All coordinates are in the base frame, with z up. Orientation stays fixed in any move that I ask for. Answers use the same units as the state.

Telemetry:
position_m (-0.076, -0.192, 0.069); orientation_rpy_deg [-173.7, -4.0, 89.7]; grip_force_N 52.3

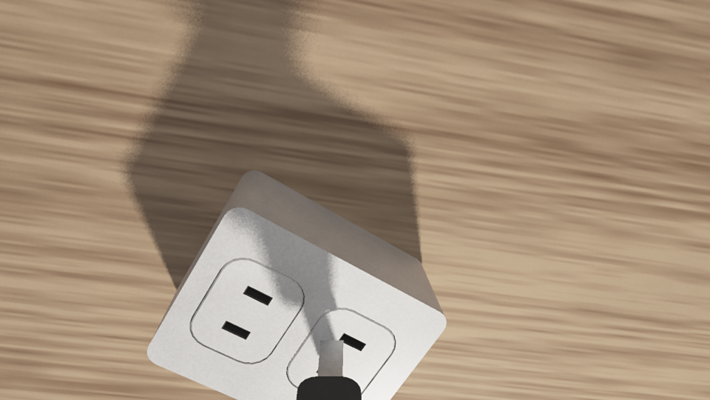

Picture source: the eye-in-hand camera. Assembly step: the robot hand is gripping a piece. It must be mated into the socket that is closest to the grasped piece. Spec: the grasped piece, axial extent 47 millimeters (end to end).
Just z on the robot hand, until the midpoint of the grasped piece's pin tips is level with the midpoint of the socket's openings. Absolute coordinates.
(-0.076, -0.192, 0.064)
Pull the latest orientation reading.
[-173.7, -4.0, 89.7]
